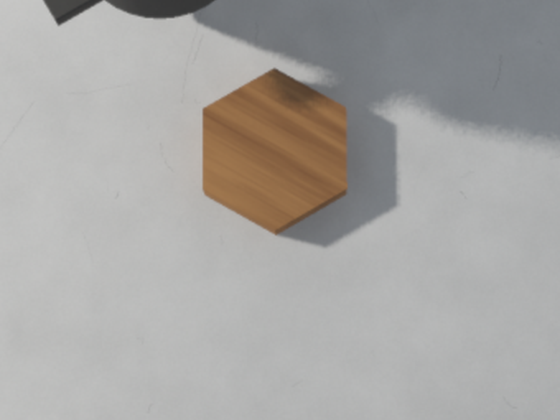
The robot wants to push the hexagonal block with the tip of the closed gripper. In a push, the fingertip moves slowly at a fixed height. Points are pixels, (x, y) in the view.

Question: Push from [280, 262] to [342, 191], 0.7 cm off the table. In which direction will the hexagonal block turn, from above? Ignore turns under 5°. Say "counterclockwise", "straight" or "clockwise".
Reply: counterclockwise
